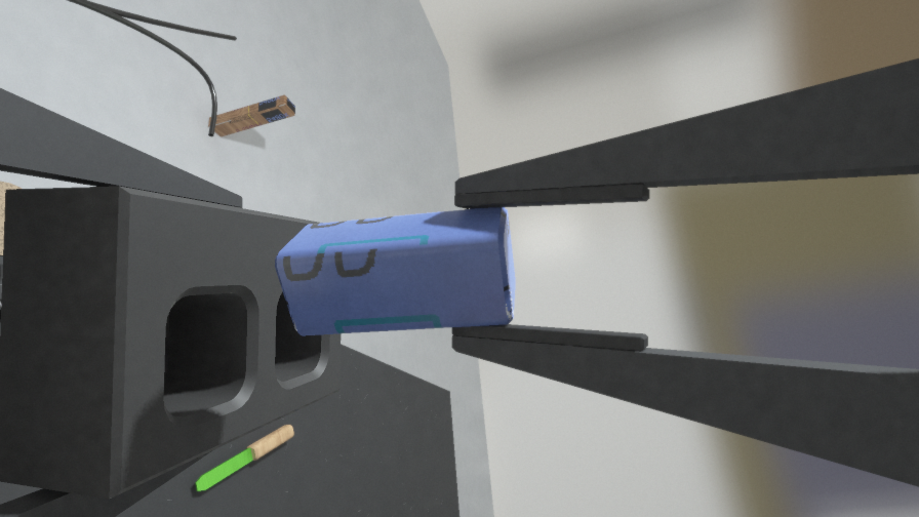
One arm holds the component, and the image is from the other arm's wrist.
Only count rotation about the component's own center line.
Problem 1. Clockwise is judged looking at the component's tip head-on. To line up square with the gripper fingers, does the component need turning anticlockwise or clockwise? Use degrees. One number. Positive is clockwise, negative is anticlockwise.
-27

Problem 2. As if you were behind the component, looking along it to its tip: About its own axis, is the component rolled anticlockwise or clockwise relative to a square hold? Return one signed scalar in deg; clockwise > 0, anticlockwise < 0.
-27
